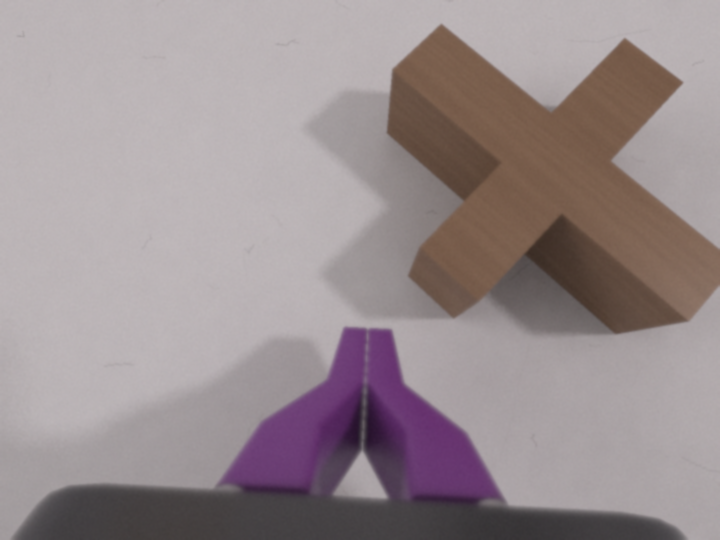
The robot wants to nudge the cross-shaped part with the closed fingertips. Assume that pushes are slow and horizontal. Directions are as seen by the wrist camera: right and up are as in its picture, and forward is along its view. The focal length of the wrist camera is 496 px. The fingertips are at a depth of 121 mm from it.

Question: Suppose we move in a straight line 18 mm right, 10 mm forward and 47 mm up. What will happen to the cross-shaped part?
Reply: It slides, and turns clockwise by about 30° (seen from above).

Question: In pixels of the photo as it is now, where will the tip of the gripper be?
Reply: (434, 177)

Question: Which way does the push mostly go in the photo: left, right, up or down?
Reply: up

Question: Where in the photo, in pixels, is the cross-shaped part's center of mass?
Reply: (533, 187)
